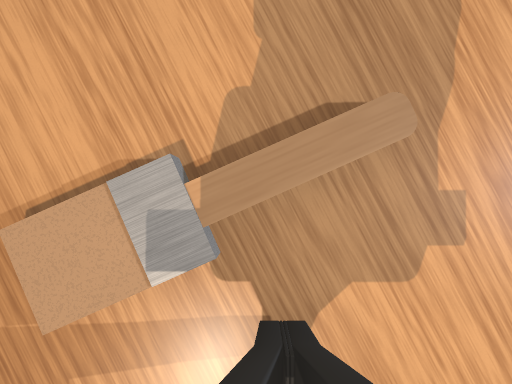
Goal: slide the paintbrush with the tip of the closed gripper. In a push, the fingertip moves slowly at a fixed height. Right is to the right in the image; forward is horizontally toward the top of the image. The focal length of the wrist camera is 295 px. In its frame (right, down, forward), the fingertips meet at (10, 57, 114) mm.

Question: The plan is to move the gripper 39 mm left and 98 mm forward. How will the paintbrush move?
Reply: It slides, and turns counterclockwise by about 40° (seen from above).

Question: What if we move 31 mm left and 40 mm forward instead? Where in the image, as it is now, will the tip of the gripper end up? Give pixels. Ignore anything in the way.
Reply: (202, 237)

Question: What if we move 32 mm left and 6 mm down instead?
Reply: (202, 332)
